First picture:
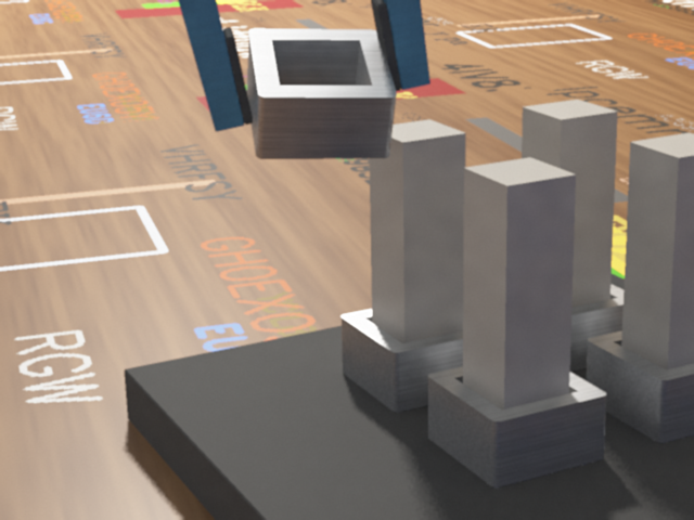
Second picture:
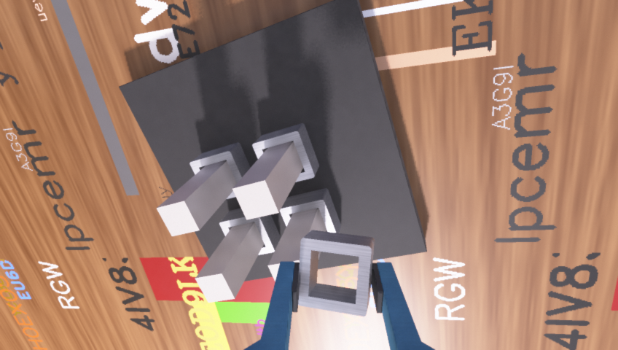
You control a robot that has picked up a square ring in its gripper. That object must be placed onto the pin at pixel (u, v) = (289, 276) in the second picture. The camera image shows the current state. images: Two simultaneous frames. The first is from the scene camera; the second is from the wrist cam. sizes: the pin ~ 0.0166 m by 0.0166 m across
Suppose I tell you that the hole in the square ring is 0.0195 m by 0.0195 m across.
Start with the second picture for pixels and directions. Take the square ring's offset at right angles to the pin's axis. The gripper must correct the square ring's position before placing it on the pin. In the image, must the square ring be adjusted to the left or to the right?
To the left
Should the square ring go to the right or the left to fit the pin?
It should go to the left.
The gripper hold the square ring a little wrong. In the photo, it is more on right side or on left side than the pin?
Right side
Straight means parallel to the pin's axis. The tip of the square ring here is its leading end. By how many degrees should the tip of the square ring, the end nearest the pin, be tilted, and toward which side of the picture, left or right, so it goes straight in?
8° to the left
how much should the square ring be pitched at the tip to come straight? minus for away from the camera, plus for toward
+18°
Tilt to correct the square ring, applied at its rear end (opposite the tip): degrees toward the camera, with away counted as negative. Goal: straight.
-18°
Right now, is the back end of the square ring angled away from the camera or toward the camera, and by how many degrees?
Toward the camera, 18 degrees
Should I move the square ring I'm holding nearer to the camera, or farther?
I should move it farther.
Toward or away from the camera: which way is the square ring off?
Toward the camera
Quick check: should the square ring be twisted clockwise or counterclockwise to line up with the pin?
counterclockwise
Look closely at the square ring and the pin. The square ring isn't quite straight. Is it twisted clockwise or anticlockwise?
clockwise
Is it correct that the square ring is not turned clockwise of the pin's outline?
No
